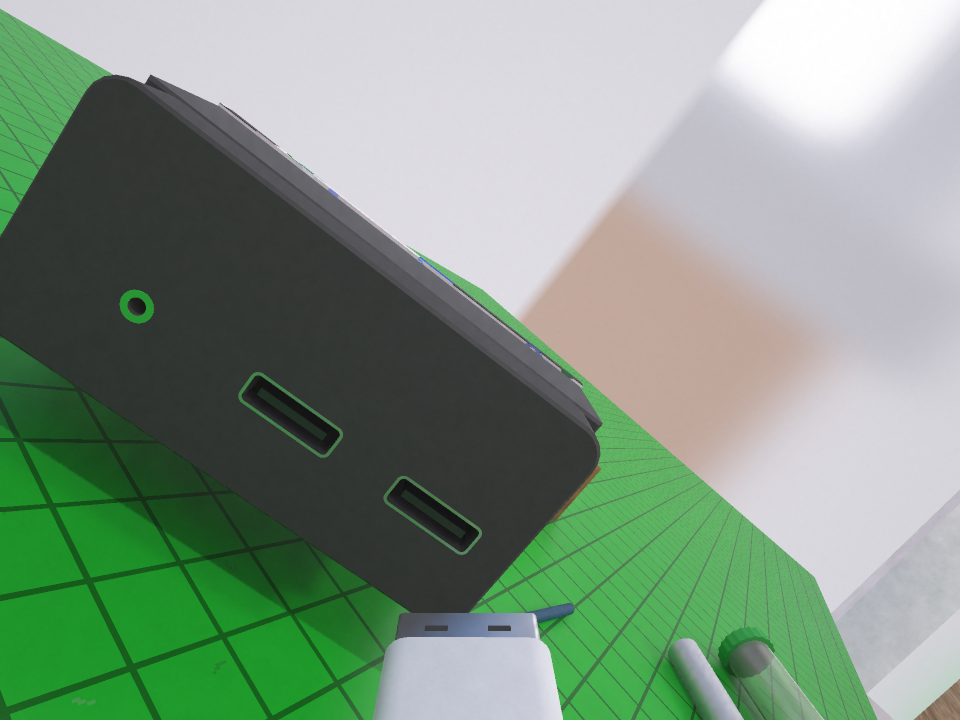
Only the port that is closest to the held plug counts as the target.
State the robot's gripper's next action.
Twist the held plug 37 deg clockwise, as seen from its rear end. Move the held plug 9 mm to the left and 3 mm away from the viewer. Then guide it straight in.
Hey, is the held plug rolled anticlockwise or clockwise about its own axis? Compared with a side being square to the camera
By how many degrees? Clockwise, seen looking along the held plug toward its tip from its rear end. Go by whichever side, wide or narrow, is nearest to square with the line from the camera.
clockwise, 1 deg
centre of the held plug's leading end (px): (467, 629)
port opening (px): (433, 515)
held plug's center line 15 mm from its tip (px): (467, 697)
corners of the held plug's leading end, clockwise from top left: (398, 611), (536, 612), (534, 646), (399, 646)
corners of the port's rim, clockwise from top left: (402, 476), (481, 532), (462, 553), (384, 499)
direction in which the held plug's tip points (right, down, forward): [-0.02, -0.24, 0.97]
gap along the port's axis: 45 mm
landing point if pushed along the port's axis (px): (471, 508)
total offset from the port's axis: 10 mm
